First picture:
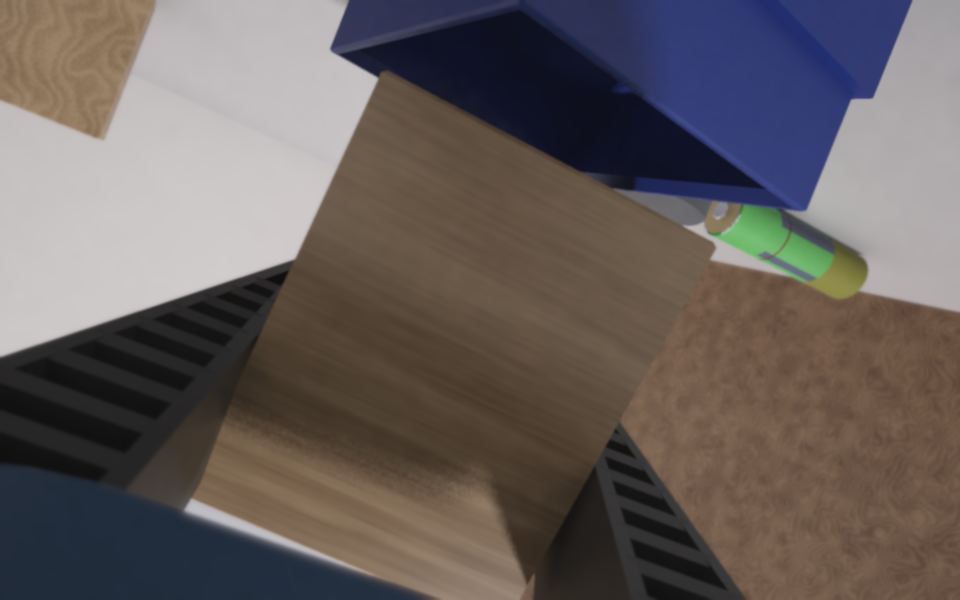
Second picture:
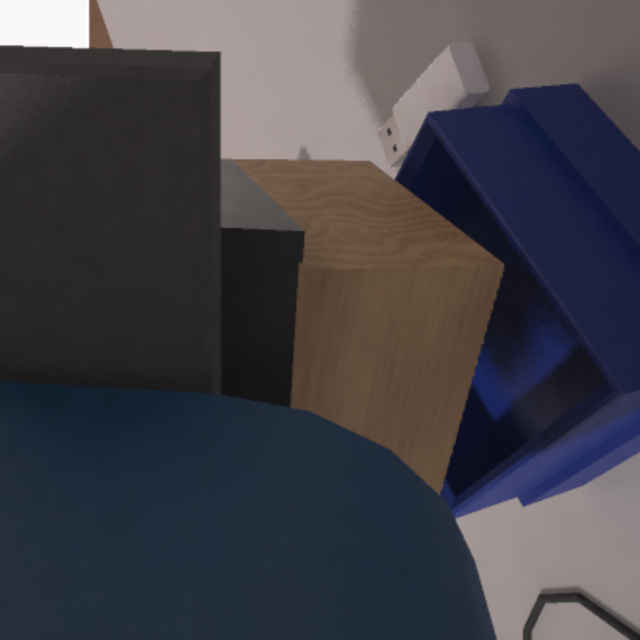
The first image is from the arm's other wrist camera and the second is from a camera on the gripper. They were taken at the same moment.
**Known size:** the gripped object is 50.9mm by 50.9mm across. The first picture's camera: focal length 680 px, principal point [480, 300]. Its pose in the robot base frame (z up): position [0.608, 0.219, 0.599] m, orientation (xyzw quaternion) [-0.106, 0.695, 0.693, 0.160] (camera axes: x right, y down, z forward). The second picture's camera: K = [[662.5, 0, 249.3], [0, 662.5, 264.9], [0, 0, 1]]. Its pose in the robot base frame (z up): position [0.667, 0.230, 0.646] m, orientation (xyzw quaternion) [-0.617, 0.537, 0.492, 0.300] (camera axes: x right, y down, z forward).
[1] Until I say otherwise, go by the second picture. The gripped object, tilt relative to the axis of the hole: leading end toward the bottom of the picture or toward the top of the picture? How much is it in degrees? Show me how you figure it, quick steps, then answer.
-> Leading end at [401, 323]
20 mm back along its center line: [306, 328]
If it were straight, that would be at [311, 342]
The difference has a component of 15.7 px toward the top of the picture
At about 5.3 px/mm, that's 15.7 / 5.3 = 3.0 mm
Its back end leans asin(3.0 / 20) = 9° that way, so its leading end points toward the bottom of the picture
Answer: down, 9 degrees
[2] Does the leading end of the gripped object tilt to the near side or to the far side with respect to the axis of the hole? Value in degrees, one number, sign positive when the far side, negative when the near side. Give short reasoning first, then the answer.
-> If it were straight, the gripped object would be seen about 59° from end-on
It's seen about 63° from end-on
Its back end leans 63 - 59 = 4° to the far side, so its leading end points to the near side
Answer: -4
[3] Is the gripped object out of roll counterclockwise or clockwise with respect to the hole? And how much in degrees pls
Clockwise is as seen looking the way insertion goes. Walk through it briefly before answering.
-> Across its leading end, its midline runs from [380, 422] to [427, 205]
Matched to the hole, that would run from [362, 380] to [455, 245]
So it's rolled about 27° counterclockwise
Answer: counterclockwise, 27 degrees
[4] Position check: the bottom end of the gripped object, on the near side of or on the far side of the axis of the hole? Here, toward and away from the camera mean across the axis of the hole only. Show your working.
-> The second picture: leading end at [401, 323], hole at [438, 328]
The first picture: leading end at [533, 162], hole at [550, 126]
Let g be the gap along the axis, d the offset away from the second picture's camera, and s the offset downward in the second picture
s ≈ -2.6 mm
In the second picture it looks 6.5 mm out along the axis: 0.83 g + 0.56 d + 0.01 s = 6.5
In the first picture it looks -0.5 mm across the axis (right is positive): 0.51 d + 0.86 s = -0.5
Solving: g = 5.6 mm, d = 3.4 mm
Answer: far side
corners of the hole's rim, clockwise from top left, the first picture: [352, 59], [523, 21], [775, 202], [564, 179]
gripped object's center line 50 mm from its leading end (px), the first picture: [405, 414]
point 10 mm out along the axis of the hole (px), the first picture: [527, 183]
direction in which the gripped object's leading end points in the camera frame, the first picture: [0.45, -0.88, -0.14]
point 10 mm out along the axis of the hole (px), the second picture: [394, 338]
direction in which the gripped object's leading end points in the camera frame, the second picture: [0.97, -0.03, 0.25]
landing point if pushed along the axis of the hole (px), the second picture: [425, 317]
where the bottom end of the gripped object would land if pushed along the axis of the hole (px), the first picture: [545, 131]
